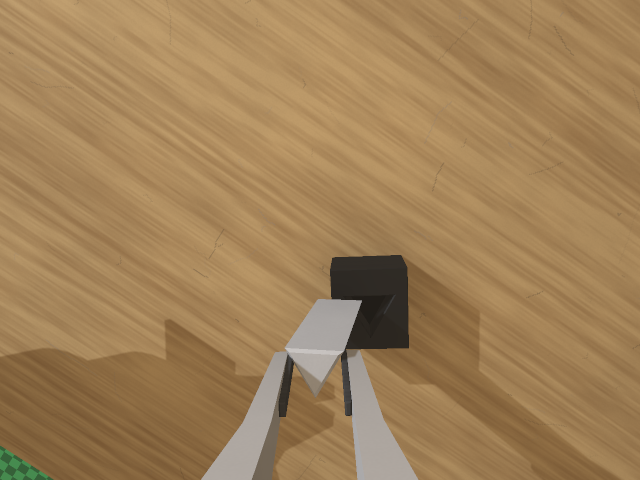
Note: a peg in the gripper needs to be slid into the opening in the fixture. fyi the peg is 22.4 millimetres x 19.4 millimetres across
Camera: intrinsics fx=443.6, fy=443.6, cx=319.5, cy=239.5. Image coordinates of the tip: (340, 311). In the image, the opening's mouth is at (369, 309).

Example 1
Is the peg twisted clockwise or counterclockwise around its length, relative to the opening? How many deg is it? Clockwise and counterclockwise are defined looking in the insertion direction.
1° clockwise
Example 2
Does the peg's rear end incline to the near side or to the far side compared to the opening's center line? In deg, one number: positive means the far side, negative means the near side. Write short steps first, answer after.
Tip at (340, 311)
50 mm back along its center line: (320, 352)
If it were straight, that would be at (337, 353)
The difference has a component of 1.4 px to the near side
At about 2.36 px/mm, that's 1.4 / 2.36 = 0.6 mm
Its rear end leans asin(0.6 / 50) = 1° that way, so its tip points to the far side
Answer: -1
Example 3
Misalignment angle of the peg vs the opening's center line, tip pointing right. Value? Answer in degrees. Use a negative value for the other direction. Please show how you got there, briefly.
Tip at (340, 311)
50 mm back along its center line: (320, 352)
If it were straight, that would be at (337, 353)
The difference has a component of 16.4 px left
At about 2.51 px/mm, that's 16.4 / 2.51 = 6.5 mm
Its rear end leans asin(6.5 / 50) = 7° that way, so its tip points right
Answer: +7
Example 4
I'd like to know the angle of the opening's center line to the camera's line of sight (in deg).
19
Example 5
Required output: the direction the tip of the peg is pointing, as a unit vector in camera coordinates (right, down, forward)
[0.20, -0.17, 0.97]
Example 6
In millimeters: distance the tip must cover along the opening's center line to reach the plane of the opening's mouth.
2.5 mm
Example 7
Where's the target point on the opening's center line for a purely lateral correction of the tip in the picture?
(370, 311)
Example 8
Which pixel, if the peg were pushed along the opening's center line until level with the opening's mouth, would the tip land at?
(340, 309)
